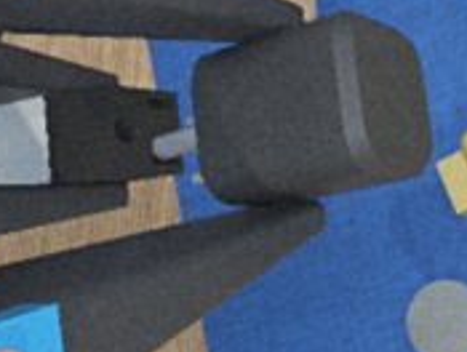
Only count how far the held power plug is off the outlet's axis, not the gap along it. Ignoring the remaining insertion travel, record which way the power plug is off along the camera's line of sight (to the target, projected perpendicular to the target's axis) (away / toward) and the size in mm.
Toward, 2 mm
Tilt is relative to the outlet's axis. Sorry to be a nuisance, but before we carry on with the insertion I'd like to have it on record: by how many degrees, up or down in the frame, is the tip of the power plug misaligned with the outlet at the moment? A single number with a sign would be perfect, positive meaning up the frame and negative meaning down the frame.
-4°
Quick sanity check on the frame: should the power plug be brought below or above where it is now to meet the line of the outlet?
Above
